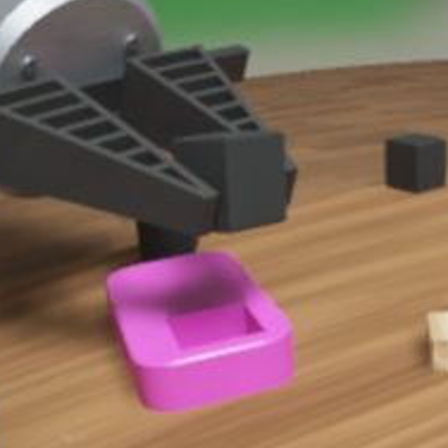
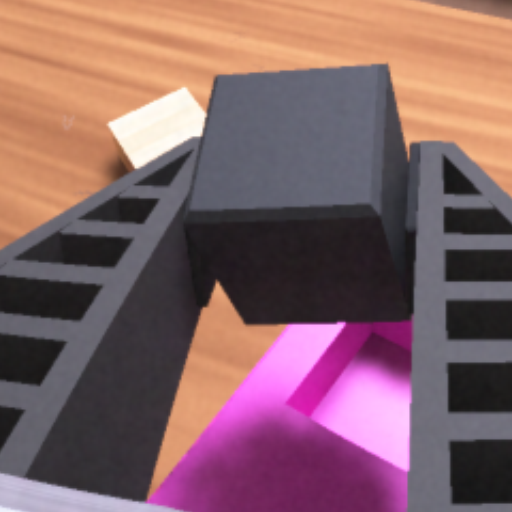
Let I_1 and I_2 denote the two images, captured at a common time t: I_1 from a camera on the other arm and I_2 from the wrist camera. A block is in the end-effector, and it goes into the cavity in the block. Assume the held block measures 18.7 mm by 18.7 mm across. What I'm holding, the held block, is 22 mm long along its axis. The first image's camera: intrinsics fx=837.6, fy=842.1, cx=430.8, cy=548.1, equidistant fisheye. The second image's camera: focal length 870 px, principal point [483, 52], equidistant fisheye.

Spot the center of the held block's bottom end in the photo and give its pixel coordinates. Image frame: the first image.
[232, 225]
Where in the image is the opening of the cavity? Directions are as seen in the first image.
[214, 324]
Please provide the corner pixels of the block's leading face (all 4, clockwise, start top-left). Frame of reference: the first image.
[182, 230], [233, 218], [282, 222], [230, 234]
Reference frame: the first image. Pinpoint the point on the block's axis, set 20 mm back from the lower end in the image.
[227, 143]
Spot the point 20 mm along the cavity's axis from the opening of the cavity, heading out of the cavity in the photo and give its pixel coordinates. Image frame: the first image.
[205, 249]
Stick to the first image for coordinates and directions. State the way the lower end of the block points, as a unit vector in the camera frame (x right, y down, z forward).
[-0.01, 0.86, 0.52]
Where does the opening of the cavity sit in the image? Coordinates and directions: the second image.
[393, 381]
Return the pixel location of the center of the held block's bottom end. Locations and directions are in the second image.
[333, 255]
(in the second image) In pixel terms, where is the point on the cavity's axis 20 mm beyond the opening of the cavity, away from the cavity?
[387, 303]
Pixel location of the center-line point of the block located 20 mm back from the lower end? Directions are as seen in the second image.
[292, 150]
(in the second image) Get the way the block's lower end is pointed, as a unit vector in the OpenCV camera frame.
[0.07, 0.70, 0.71]
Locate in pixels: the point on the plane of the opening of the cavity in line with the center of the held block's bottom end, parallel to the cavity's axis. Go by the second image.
[348, 357]
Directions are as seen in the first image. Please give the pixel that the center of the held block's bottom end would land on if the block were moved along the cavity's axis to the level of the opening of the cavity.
[241, 318]
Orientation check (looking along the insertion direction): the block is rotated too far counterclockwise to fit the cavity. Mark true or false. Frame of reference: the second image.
True
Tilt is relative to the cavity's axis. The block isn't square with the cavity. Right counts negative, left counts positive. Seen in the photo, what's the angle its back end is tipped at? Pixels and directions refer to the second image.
7°
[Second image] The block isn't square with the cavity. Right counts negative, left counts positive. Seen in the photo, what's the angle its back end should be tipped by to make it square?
-7°
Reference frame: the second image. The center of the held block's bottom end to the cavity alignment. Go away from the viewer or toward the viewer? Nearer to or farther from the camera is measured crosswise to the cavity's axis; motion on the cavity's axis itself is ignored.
toward
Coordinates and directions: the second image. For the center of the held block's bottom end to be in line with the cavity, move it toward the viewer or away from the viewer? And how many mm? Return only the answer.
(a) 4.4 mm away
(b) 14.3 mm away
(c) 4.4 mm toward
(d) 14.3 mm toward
c
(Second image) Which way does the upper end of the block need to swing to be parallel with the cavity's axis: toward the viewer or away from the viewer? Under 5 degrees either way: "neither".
neither
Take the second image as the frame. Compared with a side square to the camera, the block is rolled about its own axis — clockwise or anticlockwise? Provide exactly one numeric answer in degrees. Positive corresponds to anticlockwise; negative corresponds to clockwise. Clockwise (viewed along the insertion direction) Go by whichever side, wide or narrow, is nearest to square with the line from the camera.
-22
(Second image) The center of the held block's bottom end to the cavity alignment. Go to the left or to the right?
right
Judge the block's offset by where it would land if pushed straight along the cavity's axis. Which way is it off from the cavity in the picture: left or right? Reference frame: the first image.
Right
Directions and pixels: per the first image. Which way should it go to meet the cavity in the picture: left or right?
Left
